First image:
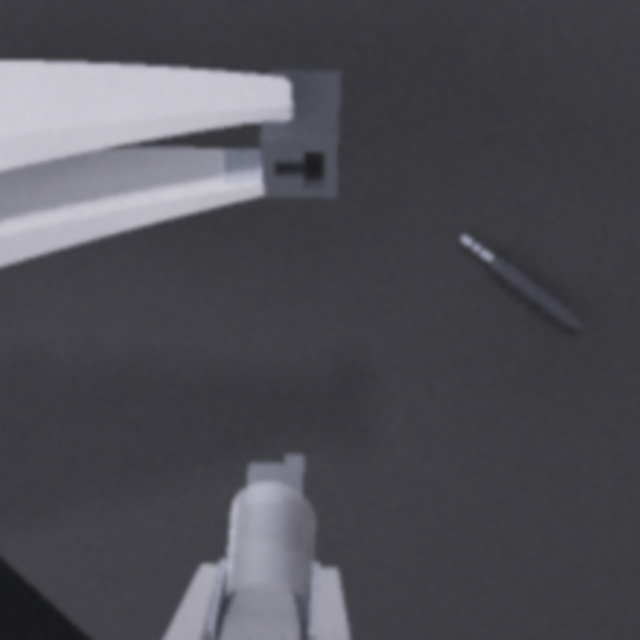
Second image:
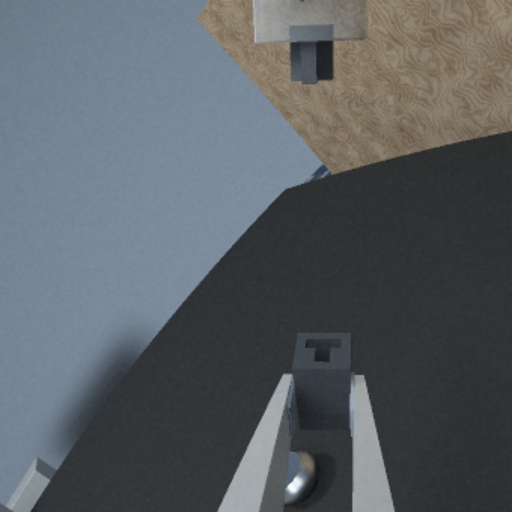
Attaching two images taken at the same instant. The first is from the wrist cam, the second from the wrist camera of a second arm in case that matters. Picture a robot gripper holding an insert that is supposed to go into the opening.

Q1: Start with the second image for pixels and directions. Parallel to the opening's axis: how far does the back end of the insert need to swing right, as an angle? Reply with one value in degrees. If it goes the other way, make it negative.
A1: 0
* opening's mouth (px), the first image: (299, 169)
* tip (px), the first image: (277, 468)
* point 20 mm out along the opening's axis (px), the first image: (293, 241)
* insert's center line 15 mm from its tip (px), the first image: (271, 558)
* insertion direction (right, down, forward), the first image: [0.02, -0.88, 0.47]
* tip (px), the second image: (311, 81)
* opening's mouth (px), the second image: (322, 349)
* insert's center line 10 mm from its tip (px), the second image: (310, 32)
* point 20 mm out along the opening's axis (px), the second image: (319, 285)
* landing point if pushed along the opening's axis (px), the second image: (322, 349)
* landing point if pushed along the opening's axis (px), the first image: (299, 169)

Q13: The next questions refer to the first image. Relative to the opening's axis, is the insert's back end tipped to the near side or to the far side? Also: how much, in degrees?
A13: 0°
